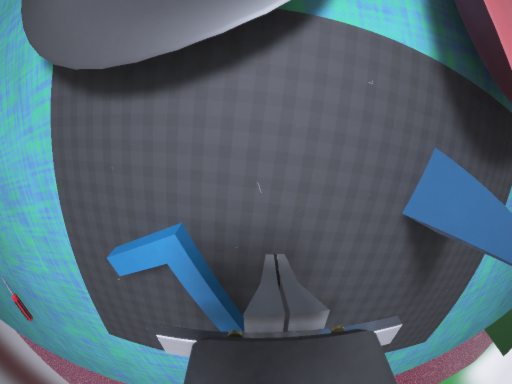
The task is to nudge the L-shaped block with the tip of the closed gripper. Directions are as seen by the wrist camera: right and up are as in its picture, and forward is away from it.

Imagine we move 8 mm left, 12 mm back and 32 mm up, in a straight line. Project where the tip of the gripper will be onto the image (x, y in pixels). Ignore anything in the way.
[262, 202]

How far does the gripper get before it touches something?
All the way
